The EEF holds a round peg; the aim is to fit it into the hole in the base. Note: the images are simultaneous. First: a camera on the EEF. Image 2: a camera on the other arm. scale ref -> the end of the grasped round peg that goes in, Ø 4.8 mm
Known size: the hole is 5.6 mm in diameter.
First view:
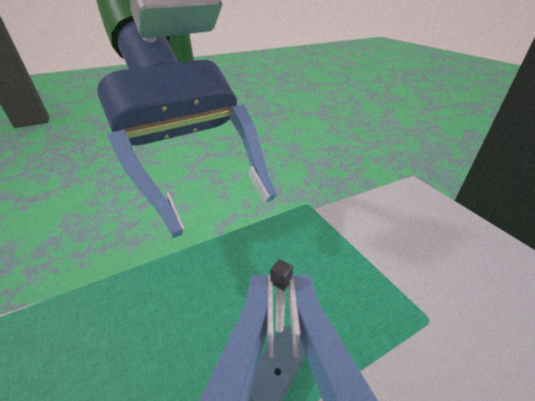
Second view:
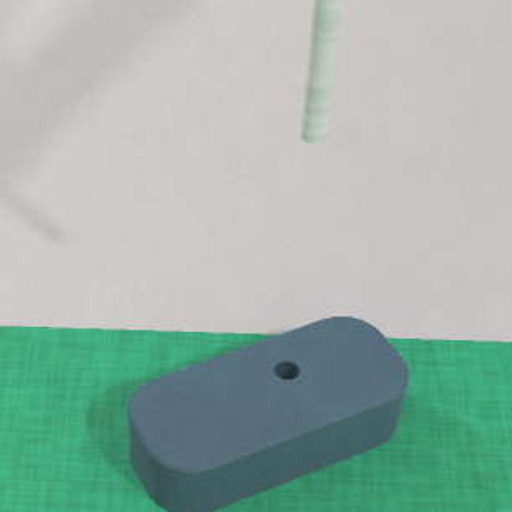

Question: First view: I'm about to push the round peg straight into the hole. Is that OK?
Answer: Yes. It's lined up and straight, so guide it straight in.
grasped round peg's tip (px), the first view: (279, 328)
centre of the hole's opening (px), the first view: (277, 371)
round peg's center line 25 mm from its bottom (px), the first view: (280, 306)
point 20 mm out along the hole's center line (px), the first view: (278, 359)
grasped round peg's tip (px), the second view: (312, 136)
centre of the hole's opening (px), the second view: (287, 369)
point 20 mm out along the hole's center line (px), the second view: (294, 304)
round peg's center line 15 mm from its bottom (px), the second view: (320, 64)
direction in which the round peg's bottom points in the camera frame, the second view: [0.01, 0.63, 0.77]
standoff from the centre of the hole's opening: 62.6 mm
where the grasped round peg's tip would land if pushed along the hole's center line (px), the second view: (285, 369)
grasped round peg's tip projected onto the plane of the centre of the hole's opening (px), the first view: (278, 371)

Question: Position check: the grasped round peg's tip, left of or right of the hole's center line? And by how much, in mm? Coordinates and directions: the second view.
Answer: 0.3 mm left
